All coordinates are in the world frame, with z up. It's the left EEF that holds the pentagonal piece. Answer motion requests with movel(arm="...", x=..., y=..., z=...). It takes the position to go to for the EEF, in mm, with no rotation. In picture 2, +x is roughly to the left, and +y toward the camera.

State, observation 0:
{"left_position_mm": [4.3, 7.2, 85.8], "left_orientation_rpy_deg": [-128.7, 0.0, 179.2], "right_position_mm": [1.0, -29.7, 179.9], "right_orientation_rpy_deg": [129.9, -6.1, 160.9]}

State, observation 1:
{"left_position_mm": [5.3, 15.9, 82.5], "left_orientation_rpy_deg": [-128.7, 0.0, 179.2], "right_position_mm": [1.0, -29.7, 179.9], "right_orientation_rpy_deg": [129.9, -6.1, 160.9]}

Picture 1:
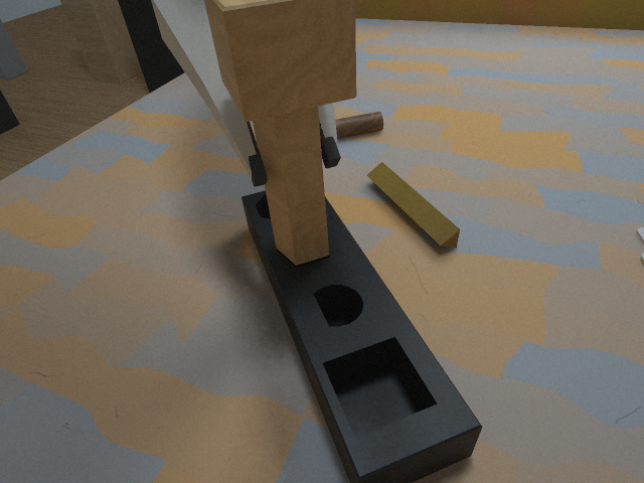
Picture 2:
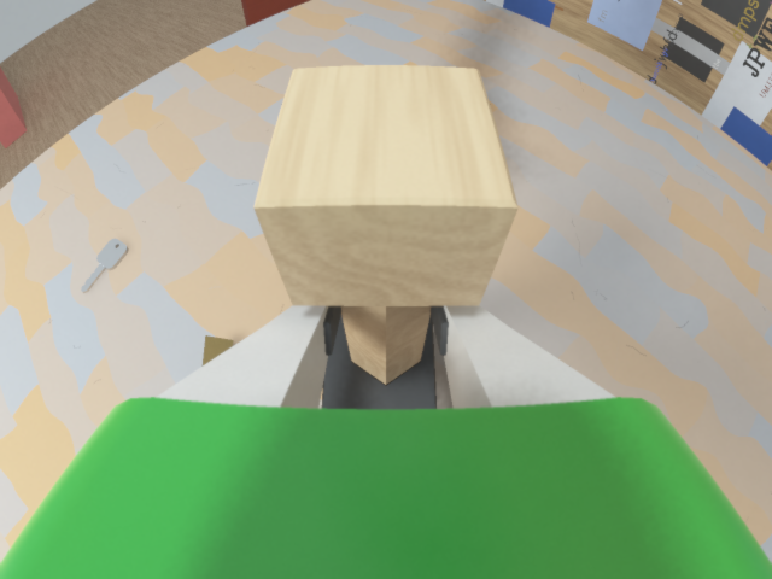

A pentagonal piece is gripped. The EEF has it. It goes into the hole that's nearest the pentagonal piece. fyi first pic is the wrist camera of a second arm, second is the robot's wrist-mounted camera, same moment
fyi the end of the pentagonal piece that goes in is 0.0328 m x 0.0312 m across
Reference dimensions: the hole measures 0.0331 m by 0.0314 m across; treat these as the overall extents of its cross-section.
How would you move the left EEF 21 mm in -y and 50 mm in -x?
movel(arm="left", x=-44.7, y=-5.1, z=82.5)
